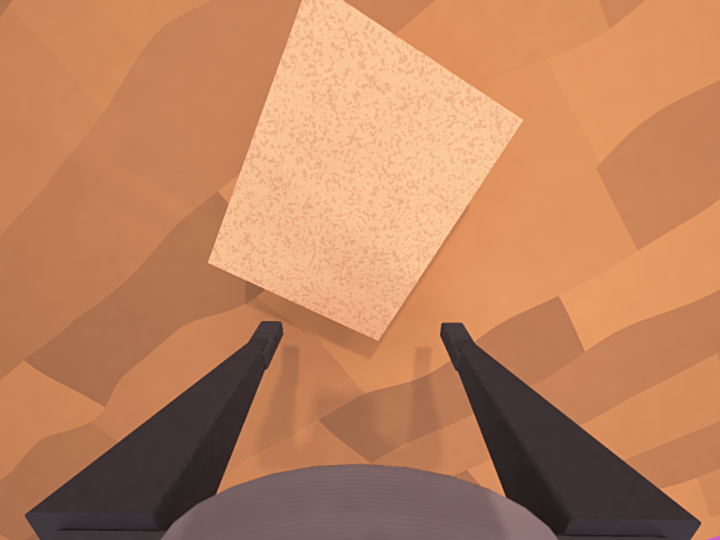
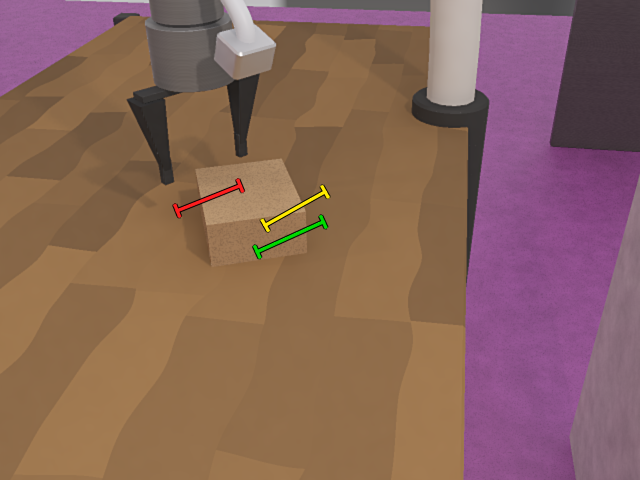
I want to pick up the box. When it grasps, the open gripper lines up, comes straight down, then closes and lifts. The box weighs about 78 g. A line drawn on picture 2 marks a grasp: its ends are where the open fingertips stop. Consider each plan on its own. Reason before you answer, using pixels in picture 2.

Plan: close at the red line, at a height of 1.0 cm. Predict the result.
Open fingertips: (177, 210) and (240, 185)
Way in: clear.
The fingers overlap it by 3.0 cm from their tips.
They meet a corner or a slope.
That's too steep for friction to hold.
Answer: It slips out as the fingers close.

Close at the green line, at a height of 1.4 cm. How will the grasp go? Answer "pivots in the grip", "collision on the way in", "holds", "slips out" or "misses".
Open fingertips: (257, 251) and (323, 221)
Way in: clear.
The fingers overlap it by 2.5 cm from their tips.
They meet a corner or a slope.
That's too steep for friction to hold.
Answer: slips out
